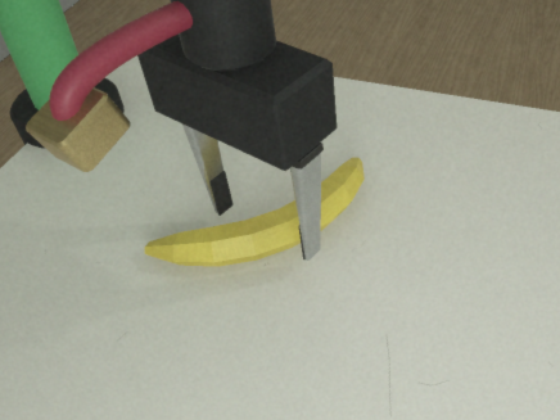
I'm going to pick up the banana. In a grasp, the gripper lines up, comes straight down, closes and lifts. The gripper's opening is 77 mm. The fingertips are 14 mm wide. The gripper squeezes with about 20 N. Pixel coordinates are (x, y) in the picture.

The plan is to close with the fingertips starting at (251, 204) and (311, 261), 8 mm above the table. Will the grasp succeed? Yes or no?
Yes
